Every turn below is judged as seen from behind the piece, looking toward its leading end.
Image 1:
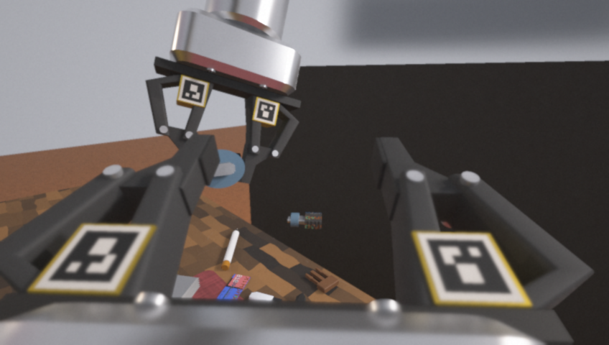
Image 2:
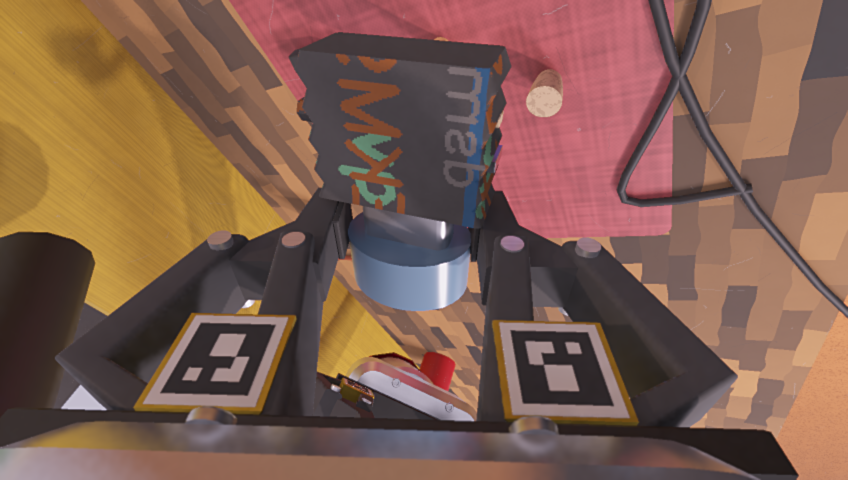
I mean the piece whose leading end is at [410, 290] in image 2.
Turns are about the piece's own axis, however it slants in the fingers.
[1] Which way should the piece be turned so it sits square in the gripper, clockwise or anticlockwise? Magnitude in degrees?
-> Anticlockwise, 16.9°

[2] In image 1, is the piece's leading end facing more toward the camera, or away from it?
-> Toward

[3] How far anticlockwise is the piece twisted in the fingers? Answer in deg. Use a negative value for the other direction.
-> -16.9
